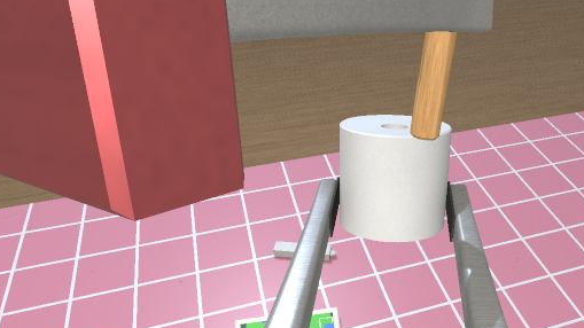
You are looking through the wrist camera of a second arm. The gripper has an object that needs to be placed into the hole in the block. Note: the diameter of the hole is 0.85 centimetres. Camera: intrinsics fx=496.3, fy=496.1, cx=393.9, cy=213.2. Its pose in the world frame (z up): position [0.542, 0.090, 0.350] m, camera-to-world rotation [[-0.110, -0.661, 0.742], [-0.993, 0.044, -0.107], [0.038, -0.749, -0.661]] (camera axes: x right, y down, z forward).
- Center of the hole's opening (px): [394, 126]
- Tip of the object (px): [424, 136]
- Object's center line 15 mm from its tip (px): [433, 79]
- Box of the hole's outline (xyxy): [380, 123, 408, 129]
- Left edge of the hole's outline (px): [380, 125]
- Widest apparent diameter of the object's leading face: 24 px
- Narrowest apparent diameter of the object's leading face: 6 px
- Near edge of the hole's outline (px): [394, 129]
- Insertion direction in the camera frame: [-0.04, 0.93, 0.36]
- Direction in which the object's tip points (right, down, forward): [-0.13, 0.90, 0.41]
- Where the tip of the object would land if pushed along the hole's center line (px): [423, 143]
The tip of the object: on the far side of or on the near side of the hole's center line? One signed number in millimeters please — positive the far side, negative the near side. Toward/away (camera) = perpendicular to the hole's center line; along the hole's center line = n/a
-21.9
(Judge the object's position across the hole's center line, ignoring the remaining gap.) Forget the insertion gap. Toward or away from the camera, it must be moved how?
Away from the camera
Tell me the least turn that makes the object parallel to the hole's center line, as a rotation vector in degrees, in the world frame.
[-5, 4, 2]
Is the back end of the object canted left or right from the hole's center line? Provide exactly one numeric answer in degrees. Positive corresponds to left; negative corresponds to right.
-6
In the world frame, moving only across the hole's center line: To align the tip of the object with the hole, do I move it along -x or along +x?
+x
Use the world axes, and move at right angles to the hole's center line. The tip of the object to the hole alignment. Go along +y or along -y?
+y
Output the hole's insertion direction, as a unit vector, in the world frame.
[-0.35, 0.04, -0.94]
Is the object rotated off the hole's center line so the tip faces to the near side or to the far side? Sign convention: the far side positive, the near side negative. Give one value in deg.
+3
